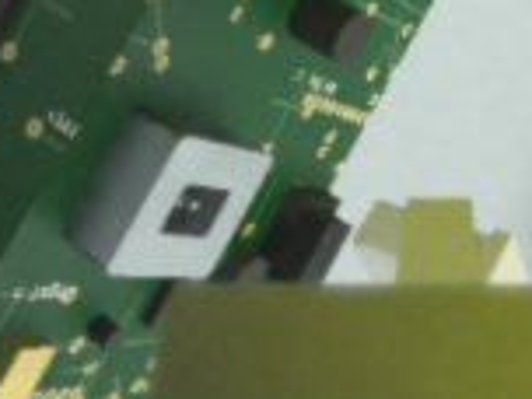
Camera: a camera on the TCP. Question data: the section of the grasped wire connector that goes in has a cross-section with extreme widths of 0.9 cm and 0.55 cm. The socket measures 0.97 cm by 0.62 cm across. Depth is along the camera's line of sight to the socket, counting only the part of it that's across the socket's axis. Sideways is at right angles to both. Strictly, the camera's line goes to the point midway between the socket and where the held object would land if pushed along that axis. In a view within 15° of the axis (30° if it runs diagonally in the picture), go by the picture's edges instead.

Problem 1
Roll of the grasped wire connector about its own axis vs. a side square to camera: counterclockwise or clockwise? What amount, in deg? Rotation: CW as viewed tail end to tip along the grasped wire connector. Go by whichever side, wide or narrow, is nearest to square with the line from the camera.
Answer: 26° clockwise
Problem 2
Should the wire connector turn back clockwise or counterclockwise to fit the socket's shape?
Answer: counterclockwise
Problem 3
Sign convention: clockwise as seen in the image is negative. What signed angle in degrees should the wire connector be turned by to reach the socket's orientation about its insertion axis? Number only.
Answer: 30
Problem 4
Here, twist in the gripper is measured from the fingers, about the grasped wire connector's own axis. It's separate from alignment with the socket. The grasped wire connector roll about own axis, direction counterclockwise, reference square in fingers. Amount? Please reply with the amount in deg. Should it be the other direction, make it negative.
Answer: 13
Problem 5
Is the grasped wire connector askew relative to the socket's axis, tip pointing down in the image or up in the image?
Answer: down
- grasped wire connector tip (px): (374, 243)
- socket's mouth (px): (196, 211)
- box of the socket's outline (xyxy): [156, 182, 232, 238]
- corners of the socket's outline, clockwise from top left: (186, 182), (232, 190), (206, 238), (156, 234)
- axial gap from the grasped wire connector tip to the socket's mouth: 21 mm
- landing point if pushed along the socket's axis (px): (232, 148)
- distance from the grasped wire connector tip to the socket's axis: 8 mm
